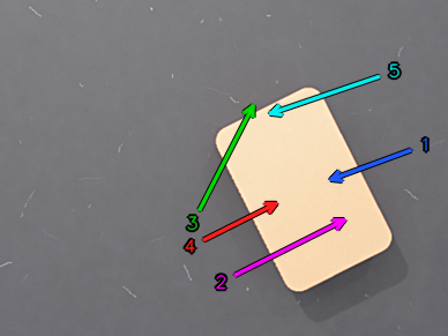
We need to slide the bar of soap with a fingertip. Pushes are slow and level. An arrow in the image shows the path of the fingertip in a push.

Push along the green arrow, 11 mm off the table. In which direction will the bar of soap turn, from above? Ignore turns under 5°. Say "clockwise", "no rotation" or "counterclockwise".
clockwise
